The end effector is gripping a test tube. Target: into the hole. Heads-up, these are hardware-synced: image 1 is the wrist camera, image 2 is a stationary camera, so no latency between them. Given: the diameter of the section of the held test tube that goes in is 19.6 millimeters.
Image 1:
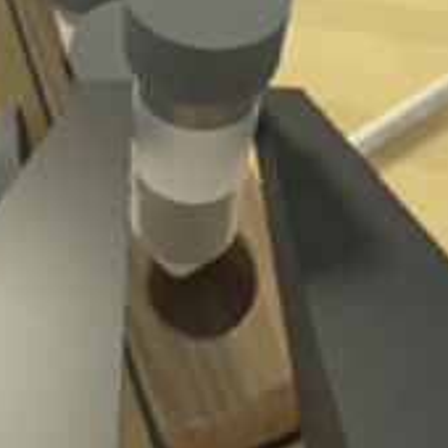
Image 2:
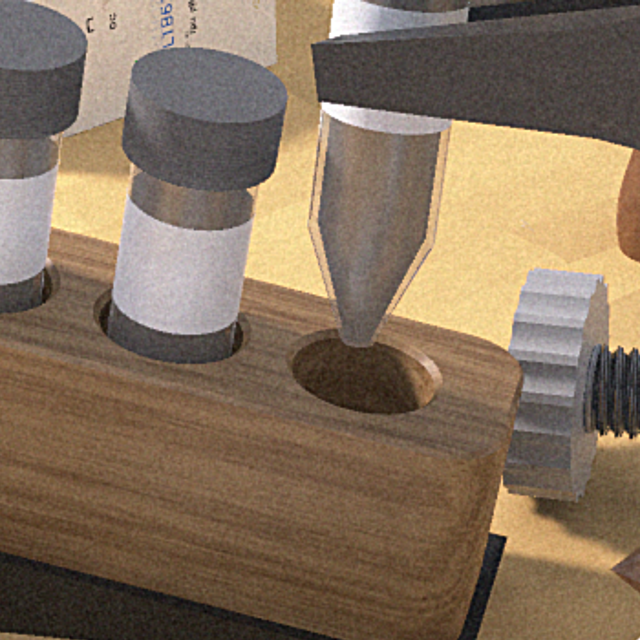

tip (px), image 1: (178, 264)
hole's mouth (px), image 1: (202, 277)
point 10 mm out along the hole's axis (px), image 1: (200, 257)
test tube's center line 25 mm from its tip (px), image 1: (186, 191)
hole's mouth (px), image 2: (364, 370)
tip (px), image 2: (356, 341)
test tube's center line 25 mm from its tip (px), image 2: (377, 186)
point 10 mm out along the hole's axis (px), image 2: (375, 315)
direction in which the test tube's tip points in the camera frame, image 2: [-0.15, 0.88, 0.44]
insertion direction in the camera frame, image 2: [-0.20, 0.79, 0.58]
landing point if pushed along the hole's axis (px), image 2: (349, 380)
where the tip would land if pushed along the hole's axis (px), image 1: (180, 277)
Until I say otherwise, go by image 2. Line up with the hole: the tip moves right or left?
right
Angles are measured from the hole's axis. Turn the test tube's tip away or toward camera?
away
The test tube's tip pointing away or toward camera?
toward
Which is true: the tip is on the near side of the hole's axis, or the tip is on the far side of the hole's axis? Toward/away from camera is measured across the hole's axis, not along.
near side
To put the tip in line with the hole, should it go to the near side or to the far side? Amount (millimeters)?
3.9 mm to the far side
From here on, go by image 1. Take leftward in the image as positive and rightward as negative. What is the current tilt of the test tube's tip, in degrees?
8°
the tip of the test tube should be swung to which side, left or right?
right
